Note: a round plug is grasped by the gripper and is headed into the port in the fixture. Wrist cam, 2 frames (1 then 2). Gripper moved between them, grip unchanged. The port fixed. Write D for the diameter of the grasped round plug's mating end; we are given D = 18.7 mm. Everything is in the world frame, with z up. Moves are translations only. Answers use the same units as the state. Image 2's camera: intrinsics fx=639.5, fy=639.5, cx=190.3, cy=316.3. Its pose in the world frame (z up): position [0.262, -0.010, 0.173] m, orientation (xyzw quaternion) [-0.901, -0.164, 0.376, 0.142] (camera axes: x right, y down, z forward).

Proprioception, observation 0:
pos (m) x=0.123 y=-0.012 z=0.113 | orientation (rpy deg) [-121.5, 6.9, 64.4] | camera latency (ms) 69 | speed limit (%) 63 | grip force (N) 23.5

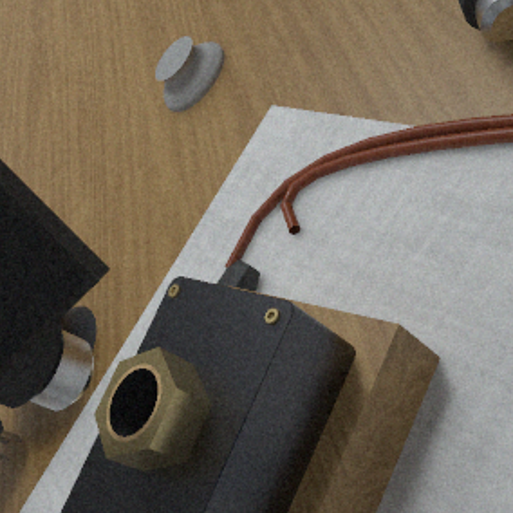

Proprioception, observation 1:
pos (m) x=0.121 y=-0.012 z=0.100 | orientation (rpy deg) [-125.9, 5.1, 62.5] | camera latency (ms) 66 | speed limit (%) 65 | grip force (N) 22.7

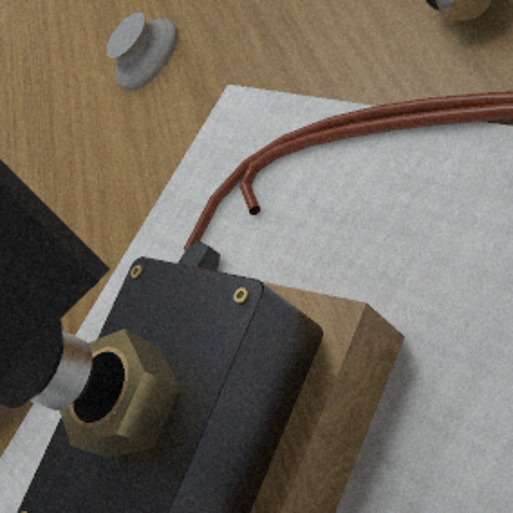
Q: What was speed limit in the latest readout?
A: 65%

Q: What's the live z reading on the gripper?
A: 0.100 m
